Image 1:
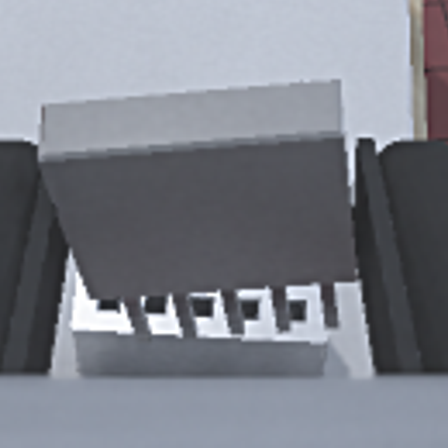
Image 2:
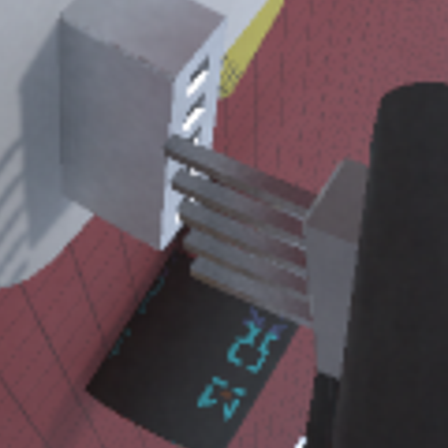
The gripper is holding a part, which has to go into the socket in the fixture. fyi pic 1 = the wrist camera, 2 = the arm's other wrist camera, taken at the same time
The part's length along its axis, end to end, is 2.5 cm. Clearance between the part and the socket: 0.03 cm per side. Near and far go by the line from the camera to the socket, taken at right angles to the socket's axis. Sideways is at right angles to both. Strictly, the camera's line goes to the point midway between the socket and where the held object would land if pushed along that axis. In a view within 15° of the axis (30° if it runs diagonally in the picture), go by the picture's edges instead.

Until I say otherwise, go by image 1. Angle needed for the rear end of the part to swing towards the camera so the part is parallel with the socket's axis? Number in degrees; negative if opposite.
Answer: 0

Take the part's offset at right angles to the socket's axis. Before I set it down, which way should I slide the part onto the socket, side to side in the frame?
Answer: Left

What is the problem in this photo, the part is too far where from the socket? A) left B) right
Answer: B

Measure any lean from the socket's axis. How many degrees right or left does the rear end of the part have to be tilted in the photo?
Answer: 8° right.

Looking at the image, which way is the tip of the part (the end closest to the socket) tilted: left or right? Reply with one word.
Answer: right

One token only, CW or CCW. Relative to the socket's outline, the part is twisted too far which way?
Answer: CCW

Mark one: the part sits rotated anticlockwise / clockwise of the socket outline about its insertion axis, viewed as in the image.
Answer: anticlockwise

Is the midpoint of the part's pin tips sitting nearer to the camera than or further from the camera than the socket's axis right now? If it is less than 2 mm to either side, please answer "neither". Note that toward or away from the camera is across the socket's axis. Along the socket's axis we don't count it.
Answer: Nearer

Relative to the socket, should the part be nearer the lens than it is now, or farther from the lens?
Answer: Farther

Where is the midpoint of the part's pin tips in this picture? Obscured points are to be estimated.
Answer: x=237, y=330

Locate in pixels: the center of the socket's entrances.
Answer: x=201, y=306

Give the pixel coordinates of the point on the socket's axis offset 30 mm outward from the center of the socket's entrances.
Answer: x=199, y=40

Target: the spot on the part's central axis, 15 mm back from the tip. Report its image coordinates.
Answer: x=210, y=214

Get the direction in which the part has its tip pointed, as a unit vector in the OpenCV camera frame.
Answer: [0.13, 0.61, 0.78]

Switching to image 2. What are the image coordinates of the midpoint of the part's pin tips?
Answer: x=182, y=209

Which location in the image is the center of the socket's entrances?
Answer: x=191, y=143

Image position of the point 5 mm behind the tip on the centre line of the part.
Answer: x=263, y=245

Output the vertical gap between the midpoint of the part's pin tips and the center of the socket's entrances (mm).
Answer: 1.2

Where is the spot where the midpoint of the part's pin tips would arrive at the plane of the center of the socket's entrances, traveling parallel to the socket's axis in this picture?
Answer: x=164, y=200

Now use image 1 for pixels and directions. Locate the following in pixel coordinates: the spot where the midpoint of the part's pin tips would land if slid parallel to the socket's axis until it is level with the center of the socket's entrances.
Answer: x=237, y=338
